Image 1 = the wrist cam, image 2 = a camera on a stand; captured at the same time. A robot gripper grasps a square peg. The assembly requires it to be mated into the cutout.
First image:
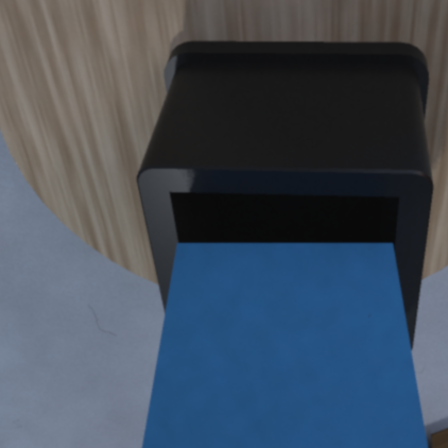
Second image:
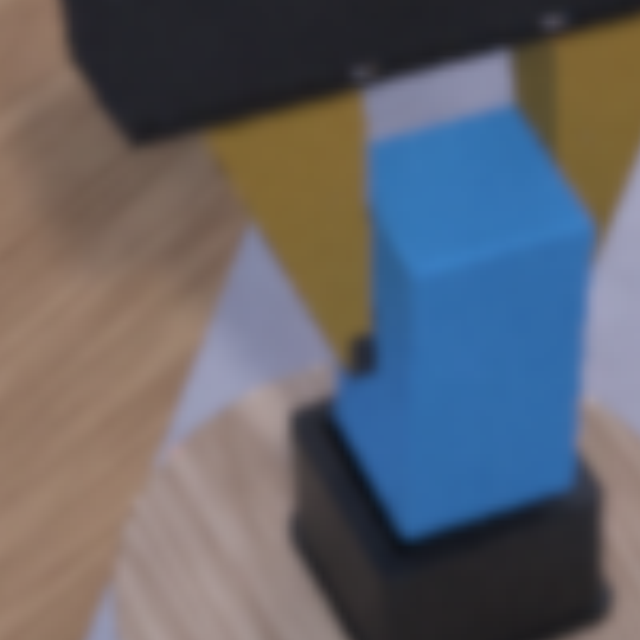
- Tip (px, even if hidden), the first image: (284, 308)
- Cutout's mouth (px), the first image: (286, 273)
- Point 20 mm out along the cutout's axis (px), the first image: (277, 372)
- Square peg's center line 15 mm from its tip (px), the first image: (284, 384)
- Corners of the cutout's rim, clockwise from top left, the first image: (169, 191), (399, 196), (386, 342), (194, 335)
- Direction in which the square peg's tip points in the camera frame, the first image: [0.00, -0.61, 0.79]
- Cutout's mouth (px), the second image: (444, 453)
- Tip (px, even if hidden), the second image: (452, 453)
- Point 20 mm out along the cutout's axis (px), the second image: (441, 383)
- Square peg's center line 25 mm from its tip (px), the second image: (457, 360)
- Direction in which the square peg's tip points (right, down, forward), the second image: [-0.04, 0.67, 0.74]
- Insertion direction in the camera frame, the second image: [0.01, 0.64, 0.77]
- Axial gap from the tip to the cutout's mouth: 4 mm
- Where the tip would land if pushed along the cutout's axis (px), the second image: (453, 468)
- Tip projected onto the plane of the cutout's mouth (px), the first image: (286, 289)
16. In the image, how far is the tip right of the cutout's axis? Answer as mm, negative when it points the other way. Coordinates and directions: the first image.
0
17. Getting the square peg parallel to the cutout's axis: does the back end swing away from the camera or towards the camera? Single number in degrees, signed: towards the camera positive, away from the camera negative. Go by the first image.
-1
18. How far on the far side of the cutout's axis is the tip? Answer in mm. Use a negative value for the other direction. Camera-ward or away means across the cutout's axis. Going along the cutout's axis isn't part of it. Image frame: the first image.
4
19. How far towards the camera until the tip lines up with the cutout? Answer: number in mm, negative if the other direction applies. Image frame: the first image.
4
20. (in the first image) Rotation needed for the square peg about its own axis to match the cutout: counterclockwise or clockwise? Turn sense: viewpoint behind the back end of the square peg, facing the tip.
Counterclockwise
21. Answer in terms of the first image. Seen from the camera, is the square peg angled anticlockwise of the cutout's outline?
No
